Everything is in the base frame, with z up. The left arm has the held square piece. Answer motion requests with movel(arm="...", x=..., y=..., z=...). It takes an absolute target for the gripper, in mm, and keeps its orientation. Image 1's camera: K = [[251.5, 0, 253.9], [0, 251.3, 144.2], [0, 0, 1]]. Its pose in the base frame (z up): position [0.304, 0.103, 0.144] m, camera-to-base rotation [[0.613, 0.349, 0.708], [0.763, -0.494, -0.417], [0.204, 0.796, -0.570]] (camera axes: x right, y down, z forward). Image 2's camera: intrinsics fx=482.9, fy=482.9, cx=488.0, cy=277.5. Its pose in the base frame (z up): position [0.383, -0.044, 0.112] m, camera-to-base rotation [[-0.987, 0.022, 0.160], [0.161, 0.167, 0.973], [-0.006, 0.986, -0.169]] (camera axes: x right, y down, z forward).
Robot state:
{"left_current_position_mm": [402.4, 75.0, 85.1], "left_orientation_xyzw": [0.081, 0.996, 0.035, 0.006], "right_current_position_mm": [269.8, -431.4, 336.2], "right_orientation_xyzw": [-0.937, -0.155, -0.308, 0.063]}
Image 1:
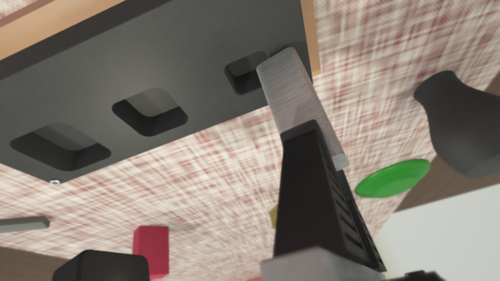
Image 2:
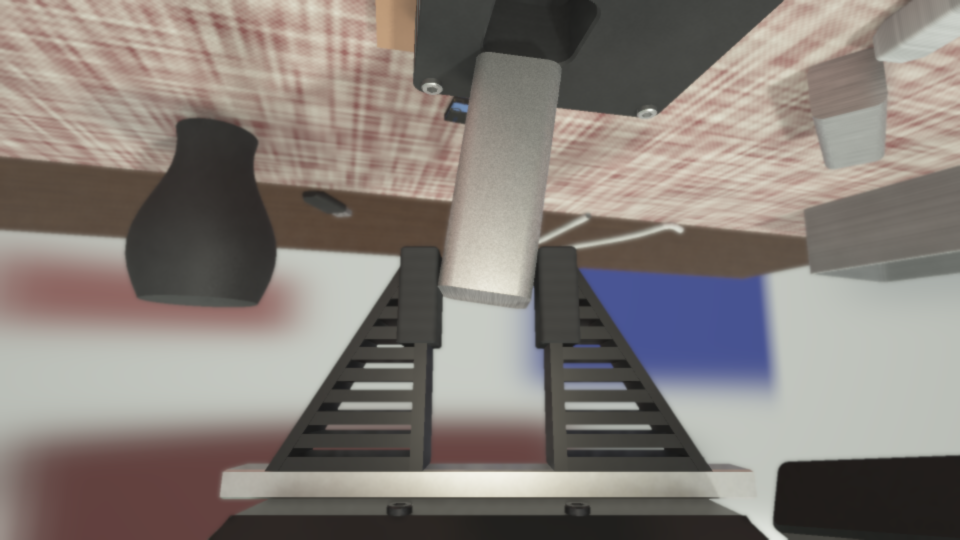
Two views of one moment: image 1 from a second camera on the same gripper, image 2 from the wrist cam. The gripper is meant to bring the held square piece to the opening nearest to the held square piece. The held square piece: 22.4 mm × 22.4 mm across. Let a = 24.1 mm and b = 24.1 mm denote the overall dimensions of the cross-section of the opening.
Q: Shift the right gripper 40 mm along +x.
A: movel(arm="right", x=309.8, y=-431.4, z=336.2)
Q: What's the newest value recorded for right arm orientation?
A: [-0.937, -0.155, -0.308, 0.063]
